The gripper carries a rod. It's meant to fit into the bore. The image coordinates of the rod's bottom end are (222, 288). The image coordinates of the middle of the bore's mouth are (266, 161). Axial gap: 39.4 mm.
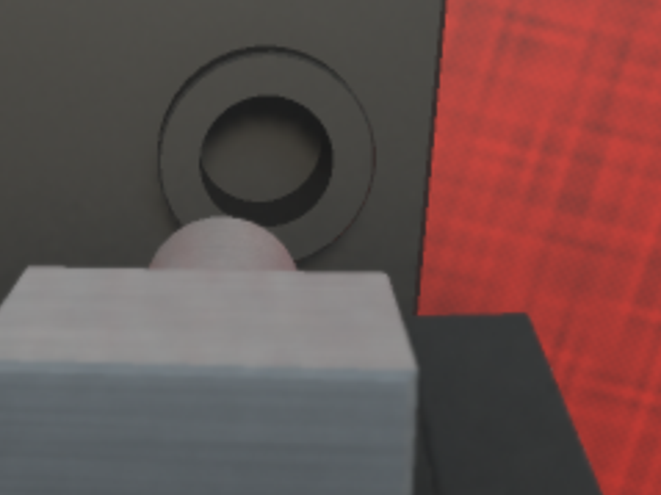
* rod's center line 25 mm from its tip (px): (213, 357)
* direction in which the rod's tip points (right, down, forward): [0.13, -0.25, 0.96]
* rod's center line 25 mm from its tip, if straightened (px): (231, 361)
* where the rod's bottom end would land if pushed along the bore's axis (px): (213, 209)
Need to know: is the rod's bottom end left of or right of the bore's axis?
left
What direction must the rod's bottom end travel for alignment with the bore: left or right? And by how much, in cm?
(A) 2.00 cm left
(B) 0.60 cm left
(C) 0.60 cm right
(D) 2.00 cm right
C
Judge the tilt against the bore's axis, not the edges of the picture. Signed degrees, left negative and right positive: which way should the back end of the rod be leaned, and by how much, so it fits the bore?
+3°
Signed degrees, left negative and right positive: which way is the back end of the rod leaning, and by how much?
-3°
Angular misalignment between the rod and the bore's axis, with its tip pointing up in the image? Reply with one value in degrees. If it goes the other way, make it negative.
-1
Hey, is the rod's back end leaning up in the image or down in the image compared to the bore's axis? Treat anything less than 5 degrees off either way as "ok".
ok
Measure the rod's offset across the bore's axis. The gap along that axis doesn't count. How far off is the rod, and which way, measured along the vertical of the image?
5.8 mm toward the bottom
